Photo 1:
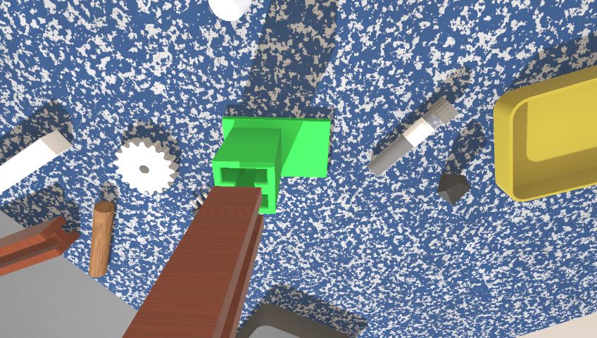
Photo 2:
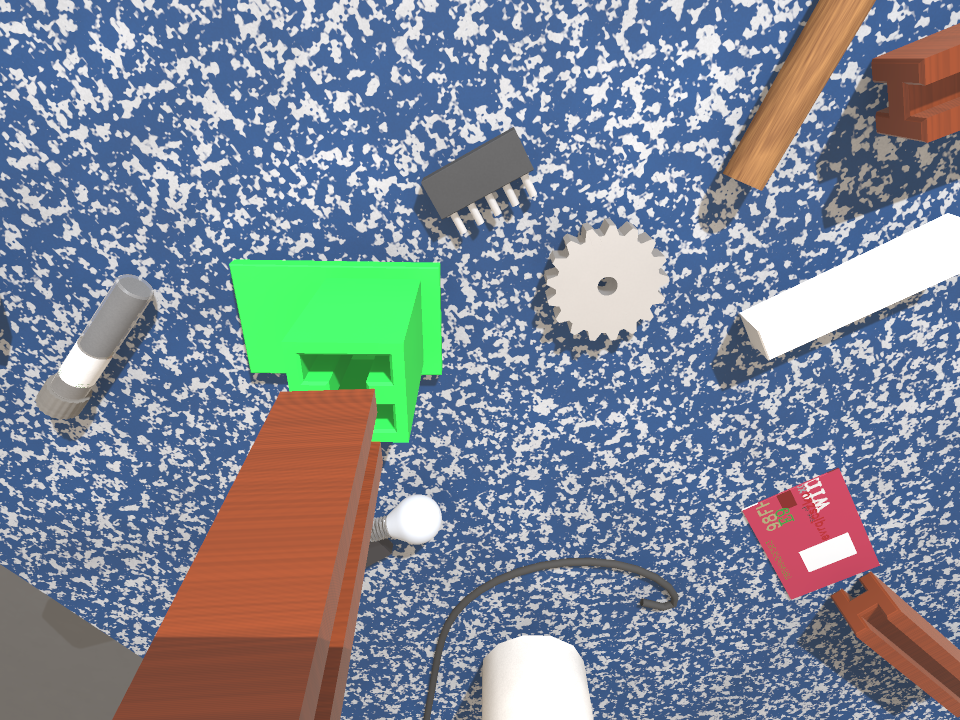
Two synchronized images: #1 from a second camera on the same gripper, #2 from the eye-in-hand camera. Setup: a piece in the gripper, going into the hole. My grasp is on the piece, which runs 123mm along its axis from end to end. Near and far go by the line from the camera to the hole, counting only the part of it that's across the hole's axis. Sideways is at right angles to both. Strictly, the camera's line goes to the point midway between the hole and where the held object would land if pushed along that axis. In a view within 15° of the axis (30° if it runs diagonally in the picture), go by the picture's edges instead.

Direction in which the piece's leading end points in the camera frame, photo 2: [-0.06, -0.47, 0.88]
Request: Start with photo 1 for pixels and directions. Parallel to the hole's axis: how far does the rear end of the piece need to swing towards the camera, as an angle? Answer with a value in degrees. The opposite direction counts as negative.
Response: 1
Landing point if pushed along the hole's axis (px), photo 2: [346, 394]
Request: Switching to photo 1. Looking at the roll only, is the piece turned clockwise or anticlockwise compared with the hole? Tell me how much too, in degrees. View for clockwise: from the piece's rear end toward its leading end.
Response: 1° anticlockwise
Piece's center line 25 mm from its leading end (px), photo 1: [229, 232]
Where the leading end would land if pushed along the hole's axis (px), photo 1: [245, 188]
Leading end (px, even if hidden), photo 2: [334, 426]
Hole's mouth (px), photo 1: [245, 188]
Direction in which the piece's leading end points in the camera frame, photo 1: [0.06, -0.47, 0.88]
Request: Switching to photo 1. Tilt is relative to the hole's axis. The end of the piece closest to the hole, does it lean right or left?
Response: It leans right.
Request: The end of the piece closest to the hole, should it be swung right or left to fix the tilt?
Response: It should be swung left.
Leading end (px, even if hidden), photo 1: [240, 205]
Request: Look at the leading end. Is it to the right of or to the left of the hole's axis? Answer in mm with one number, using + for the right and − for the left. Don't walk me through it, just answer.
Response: 0
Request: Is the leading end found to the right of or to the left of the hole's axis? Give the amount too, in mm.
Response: 0 mm
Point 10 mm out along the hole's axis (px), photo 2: [341, 410]
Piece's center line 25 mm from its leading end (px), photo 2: [318, 478]
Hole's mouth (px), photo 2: [348, 394]
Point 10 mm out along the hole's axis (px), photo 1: [242, 197]
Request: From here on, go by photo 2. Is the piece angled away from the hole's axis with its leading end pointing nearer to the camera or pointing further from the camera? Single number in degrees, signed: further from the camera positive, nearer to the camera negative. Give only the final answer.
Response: 1
